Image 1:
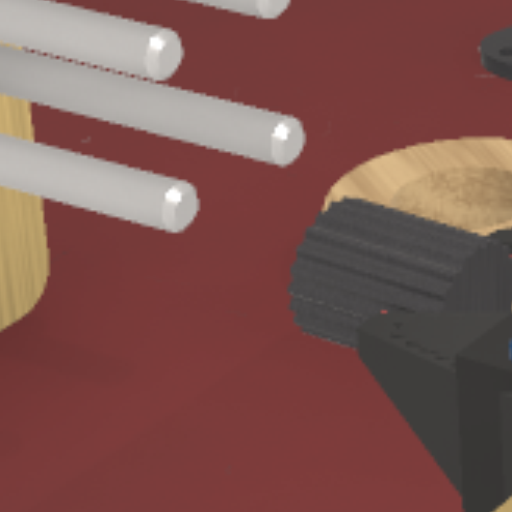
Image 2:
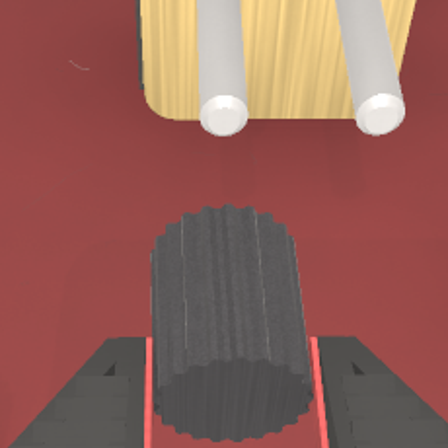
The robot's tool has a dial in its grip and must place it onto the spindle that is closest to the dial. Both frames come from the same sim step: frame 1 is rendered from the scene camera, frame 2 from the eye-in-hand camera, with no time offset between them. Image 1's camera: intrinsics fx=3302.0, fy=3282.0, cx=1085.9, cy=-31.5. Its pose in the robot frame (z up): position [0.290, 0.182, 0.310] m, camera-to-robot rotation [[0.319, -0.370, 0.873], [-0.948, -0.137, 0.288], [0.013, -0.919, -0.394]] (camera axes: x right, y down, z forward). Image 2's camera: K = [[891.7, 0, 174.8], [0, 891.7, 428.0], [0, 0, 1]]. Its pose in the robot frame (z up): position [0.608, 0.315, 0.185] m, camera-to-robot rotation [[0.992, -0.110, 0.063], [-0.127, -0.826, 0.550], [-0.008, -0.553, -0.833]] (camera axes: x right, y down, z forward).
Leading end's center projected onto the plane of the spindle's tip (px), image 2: (217, 133)

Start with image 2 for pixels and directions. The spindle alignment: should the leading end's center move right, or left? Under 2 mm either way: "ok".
ok

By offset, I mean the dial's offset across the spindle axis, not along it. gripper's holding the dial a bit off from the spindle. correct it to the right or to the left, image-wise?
to the right
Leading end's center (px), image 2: (222, 255)

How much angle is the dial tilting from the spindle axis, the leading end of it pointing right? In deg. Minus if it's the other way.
-1
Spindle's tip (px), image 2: (224, 121)
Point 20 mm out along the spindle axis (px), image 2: (228, 218)
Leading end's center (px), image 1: (331, 265)
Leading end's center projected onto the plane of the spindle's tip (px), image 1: (184, 225)
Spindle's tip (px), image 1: (186, 208)
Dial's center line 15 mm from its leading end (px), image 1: (427, 295)

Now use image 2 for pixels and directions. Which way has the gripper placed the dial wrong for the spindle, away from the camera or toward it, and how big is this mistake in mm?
Away from the camera, 2.1 mm.

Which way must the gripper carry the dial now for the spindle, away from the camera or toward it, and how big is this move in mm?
Toward the camera, 2.1 mm.
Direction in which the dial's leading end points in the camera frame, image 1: [-0.91, -0.23, 0.35]
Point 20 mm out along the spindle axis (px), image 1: (305, 240)

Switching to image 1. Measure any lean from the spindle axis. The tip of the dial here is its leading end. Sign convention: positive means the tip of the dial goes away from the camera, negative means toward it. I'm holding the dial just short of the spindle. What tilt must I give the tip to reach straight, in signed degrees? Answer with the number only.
3
